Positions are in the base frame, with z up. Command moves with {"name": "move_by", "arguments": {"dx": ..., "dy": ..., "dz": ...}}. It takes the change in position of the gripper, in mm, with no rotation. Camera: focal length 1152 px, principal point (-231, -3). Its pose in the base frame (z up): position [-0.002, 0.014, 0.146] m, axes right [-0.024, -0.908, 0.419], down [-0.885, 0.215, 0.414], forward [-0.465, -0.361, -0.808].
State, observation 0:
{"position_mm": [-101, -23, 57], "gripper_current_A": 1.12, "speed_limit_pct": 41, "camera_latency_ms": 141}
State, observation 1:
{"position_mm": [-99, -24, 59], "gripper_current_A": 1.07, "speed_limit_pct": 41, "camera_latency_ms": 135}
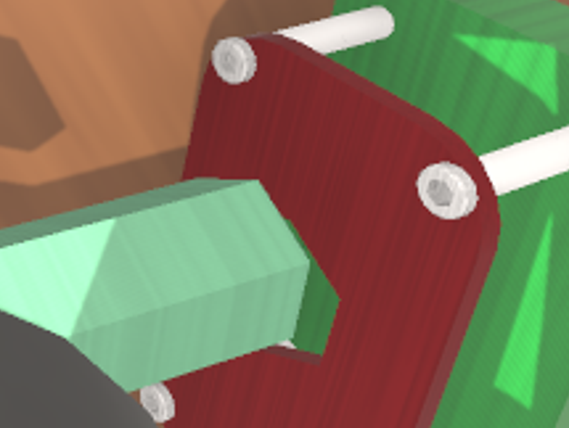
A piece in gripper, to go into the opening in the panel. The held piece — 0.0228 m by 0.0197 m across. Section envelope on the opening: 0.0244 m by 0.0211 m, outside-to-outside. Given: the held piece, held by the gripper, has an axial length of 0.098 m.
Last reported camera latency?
135 ms

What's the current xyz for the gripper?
[-99, -24, 59]

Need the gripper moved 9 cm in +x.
{"name": "move_by", "arguments": {"dx": 90, "dy": 0, "dz": 0}}
